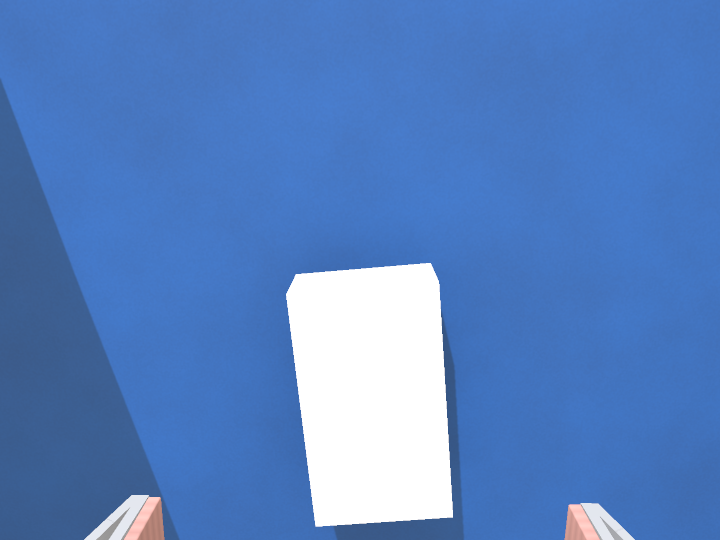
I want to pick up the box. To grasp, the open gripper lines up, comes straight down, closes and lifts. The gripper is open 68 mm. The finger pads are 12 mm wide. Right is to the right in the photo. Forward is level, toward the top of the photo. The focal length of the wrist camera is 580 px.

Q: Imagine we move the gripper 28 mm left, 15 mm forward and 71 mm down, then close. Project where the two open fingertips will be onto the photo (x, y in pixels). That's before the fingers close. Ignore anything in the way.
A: (145, 310) and (385, 314)

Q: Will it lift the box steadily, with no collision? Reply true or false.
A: false

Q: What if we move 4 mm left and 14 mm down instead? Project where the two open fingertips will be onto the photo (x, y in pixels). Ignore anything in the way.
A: (171, 477) and (521, 483)

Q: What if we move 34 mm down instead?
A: (215, 425) and (514, 430)

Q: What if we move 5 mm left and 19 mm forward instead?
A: (127, 426) and (546, 433)
